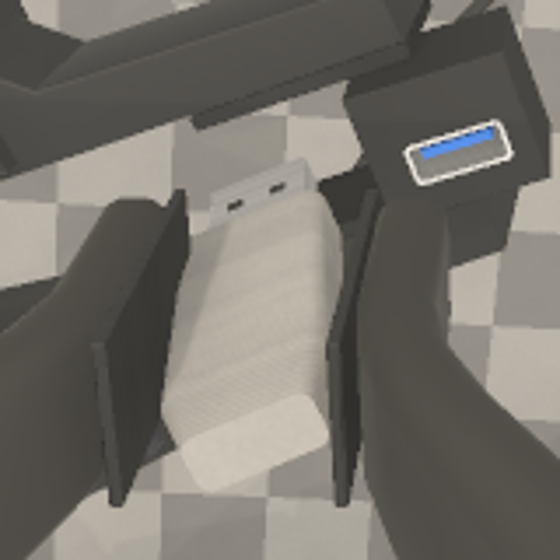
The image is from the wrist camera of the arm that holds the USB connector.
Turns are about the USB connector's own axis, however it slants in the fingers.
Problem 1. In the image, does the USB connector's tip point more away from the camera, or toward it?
Away
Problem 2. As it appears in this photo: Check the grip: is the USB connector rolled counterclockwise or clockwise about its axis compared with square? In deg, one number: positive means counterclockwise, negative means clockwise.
19
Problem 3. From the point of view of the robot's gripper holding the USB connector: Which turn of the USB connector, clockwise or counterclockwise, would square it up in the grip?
Clockwise
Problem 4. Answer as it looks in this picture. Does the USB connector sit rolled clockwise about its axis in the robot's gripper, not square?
No
